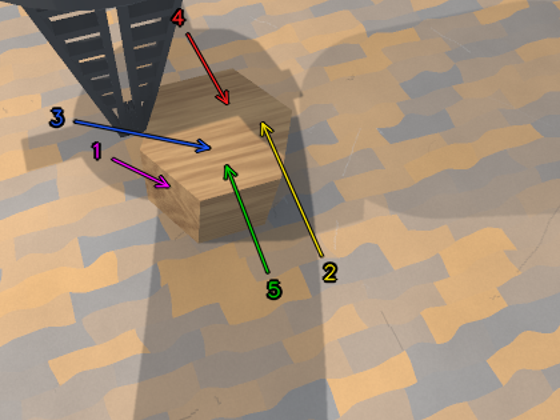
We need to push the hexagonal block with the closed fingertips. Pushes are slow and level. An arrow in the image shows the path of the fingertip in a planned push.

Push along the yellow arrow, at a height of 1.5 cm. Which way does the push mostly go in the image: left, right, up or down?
up

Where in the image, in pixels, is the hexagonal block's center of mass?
[214, 158]

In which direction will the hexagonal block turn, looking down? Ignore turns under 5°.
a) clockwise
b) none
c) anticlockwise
c
